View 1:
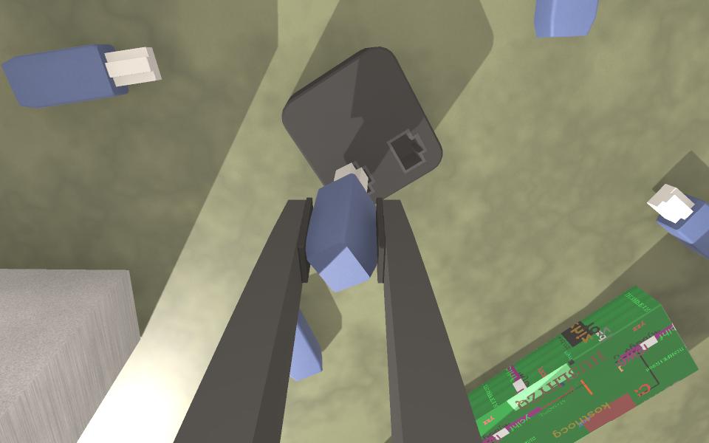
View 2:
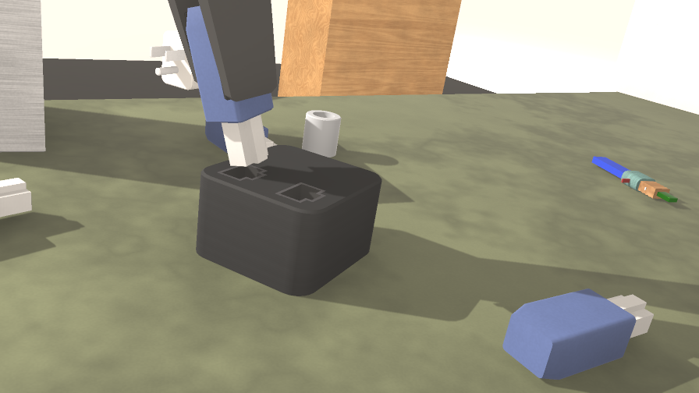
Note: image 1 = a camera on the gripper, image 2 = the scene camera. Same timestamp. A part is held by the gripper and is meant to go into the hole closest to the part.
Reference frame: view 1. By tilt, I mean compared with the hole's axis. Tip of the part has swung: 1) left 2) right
2

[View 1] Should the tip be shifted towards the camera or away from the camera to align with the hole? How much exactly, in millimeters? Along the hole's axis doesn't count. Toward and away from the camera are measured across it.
3 mm away

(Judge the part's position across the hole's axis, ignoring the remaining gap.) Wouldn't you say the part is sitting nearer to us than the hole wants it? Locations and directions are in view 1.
Yes

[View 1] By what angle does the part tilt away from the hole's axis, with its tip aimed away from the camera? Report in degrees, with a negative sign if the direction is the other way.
-11

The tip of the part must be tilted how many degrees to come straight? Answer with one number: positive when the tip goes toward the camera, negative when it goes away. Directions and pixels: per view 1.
-11°

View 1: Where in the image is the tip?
[351, 178]

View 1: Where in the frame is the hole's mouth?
[355, 182]

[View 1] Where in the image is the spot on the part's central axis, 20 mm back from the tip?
[347, 208]

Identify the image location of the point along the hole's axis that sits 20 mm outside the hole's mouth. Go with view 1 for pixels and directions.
[360, 200]

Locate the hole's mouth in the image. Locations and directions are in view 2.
[242, 171]

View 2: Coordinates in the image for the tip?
[249, 160]

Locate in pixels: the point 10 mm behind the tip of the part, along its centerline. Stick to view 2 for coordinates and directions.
[243, 131]

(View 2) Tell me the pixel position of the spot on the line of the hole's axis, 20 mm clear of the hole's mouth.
[248, 111]

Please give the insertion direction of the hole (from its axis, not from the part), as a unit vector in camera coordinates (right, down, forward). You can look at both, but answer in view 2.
[-0.15, 0.92, 0.36]

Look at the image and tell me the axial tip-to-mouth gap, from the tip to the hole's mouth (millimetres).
3

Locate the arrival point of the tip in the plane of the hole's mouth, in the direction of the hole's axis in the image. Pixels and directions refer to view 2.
[248, 169]

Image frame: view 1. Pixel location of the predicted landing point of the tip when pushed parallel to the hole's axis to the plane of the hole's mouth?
[351, 176]

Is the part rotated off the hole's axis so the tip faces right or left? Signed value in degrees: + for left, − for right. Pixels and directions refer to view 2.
-16

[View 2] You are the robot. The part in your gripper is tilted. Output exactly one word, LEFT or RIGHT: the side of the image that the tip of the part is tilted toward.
RIGHT

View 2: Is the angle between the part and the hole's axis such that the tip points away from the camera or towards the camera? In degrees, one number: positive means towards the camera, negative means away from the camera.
3

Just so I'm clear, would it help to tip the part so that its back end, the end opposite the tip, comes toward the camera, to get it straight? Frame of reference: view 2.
Yes
